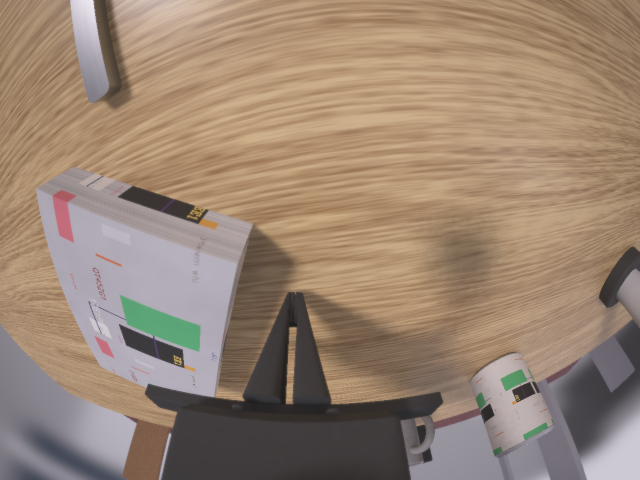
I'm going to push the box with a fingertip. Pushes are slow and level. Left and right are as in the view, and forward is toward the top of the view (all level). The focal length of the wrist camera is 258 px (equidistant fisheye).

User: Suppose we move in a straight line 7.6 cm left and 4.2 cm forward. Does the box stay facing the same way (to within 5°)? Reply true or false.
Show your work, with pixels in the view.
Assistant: The push goes from (295, 294) to (156, 234).
In the view, it goes mostly left.
The center of mass is at (143, 322). Projected to the push's height, it's at (149, 312).
The push's line passes above the center of mass.
Pushing left, above the center of mass, turns it counterclockwise.
Answer: false

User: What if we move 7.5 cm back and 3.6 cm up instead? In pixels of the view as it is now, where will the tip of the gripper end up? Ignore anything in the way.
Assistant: (300, 402)

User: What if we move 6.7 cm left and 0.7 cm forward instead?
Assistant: (185, 282)
